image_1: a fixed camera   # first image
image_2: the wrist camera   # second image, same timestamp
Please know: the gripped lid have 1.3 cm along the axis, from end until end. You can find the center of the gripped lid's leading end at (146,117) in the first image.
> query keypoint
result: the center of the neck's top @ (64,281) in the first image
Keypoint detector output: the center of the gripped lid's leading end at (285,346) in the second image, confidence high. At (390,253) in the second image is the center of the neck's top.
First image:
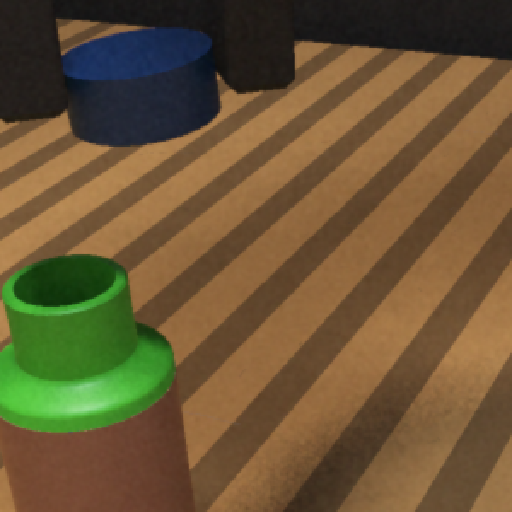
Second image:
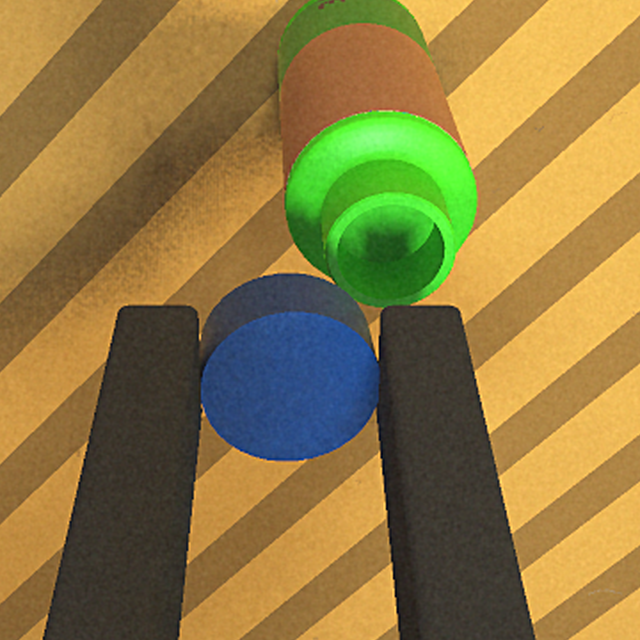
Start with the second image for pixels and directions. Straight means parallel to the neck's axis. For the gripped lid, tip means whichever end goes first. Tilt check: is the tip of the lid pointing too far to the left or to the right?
left
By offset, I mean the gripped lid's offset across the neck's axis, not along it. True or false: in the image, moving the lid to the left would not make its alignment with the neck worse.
False
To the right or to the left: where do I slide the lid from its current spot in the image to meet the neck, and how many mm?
To the right, 20.7 mm
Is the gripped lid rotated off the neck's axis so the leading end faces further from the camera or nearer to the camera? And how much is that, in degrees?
0°
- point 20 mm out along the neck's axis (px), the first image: (47,189)
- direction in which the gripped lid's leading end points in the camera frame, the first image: [0.10, 0.83, 0.54]
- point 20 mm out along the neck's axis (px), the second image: (401,307)
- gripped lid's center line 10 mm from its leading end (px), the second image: (289,380)
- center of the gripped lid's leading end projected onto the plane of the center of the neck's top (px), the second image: (281,257)
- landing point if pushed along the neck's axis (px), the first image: (165,261)
